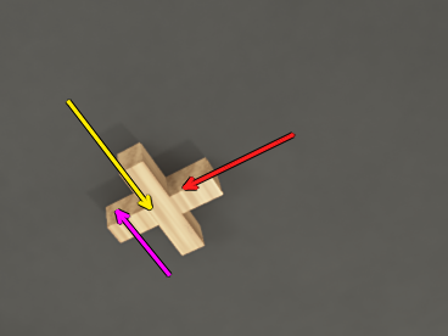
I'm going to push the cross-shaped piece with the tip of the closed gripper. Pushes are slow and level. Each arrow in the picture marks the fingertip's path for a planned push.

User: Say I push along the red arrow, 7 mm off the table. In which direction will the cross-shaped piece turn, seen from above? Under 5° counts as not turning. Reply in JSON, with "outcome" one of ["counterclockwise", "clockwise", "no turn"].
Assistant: {"outcome": "no turn"}
